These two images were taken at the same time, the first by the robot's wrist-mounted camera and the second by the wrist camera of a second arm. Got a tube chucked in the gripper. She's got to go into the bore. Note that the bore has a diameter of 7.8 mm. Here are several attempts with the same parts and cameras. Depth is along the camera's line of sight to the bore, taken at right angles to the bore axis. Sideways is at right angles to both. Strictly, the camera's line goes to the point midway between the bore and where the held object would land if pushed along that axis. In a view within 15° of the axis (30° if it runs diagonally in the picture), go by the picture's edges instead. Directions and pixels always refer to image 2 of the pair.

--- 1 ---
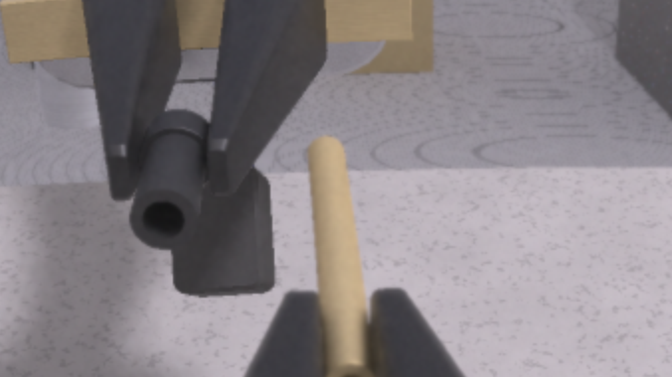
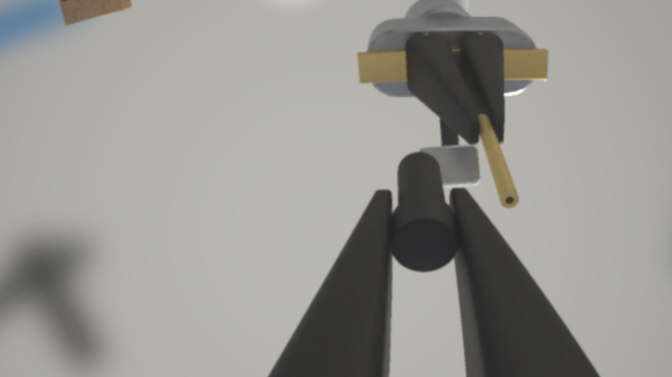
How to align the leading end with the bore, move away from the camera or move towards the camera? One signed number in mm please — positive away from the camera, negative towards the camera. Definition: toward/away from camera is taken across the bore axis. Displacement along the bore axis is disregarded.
-21.9
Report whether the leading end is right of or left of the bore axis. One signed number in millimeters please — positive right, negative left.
25.3
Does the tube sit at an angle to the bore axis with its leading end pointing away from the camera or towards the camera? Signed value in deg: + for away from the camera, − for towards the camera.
1
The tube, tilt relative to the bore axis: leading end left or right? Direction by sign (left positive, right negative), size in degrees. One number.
1
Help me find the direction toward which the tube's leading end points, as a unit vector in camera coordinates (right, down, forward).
[-0.12, 0.59, -0.79]

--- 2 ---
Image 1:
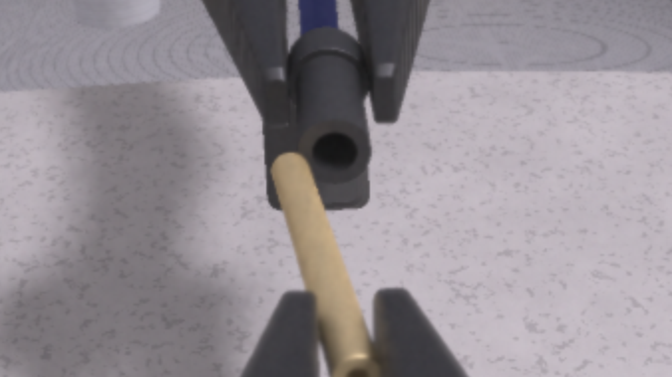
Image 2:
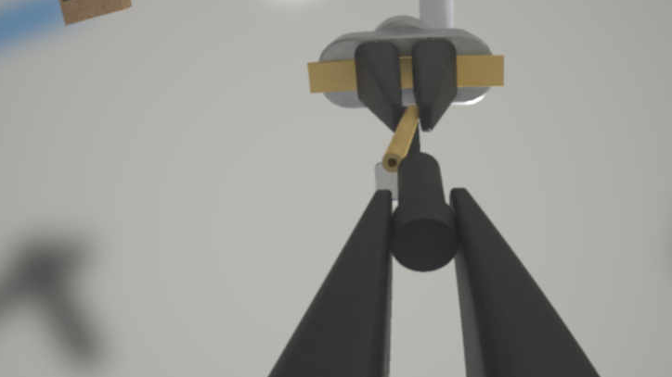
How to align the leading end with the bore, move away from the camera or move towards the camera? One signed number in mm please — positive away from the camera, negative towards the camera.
2.4
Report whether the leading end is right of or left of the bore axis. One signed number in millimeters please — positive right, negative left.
-7.8
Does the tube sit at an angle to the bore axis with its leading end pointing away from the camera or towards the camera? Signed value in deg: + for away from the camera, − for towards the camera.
-7
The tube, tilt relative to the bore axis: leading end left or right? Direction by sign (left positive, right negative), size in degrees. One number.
7
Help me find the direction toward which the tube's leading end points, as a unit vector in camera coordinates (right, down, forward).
[-0.26, 0.46, -0.85]

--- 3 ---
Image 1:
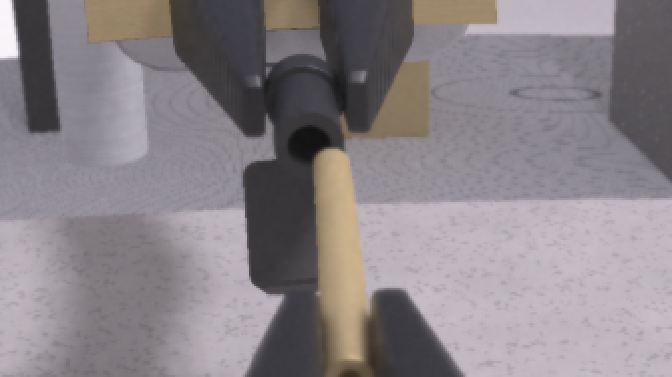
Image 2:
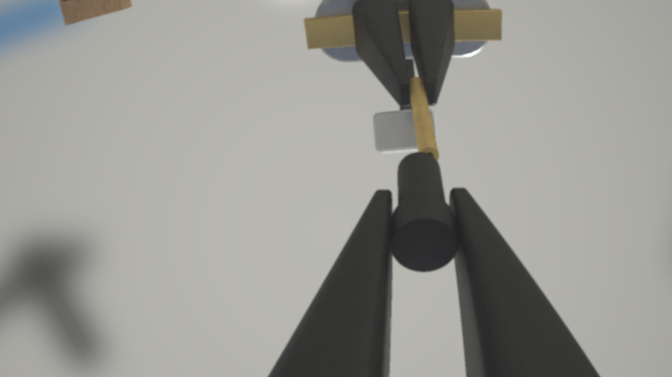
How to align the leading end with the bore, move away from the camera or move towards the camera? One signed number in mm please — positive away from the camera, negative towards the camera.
0.5
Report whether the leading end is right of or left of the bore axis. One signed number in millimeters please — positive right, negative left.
3.5
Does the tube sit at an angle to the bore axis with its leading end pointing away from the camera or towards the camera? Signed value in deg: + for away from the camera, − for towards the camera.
3
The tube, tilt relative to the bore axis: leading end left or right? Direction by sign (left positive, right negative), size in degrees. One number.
-1
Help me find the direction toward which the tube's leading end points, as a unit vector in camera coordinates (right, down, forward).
[-0.09, 0.61, -0.79]

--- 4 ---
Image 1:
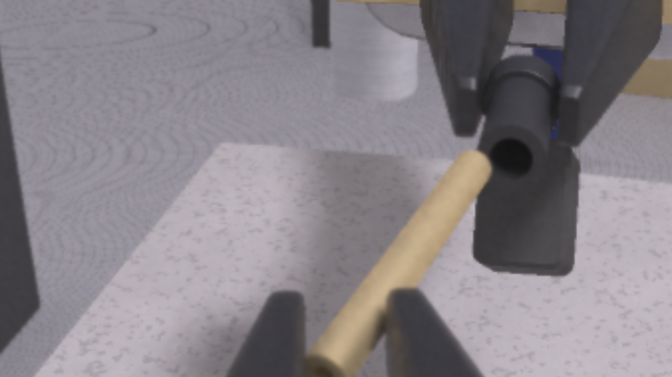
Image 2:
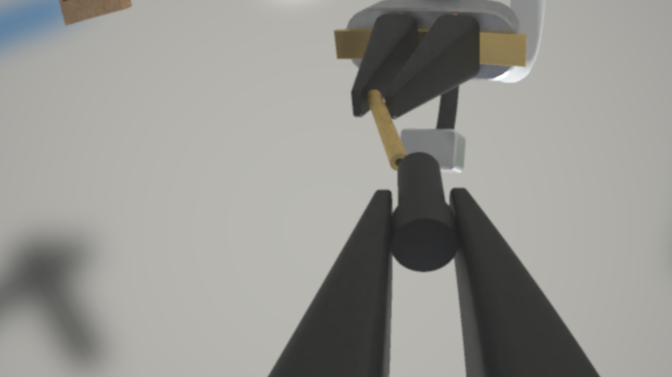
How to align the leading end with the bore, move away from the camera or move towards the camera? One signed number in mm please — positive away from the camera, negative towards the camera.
-2.2
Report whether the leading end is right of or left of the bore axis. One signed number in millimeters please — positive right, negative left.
-5.8
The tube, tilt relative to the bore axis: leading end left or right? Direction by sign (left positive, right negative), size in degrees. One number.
-9
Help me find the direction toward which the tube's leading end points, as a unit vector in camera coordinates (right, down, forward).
[0.05, 0.57, -0.82]
